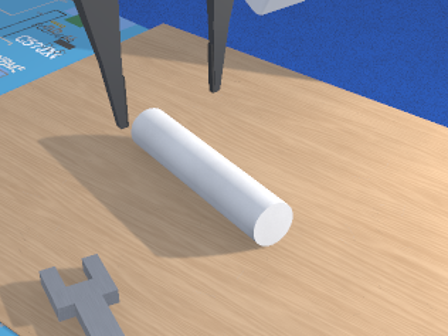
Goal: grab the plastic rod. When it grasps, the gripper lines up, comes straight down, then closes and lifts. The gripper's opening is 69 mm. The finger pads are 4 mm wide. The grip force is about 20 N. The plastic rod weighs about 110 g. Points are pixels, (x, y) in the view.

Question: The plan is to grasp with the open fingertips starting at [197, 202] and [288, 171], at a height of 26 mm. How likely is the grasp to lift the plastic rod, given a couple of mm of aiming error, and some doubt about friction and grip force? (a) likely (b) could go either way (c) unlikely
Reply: c
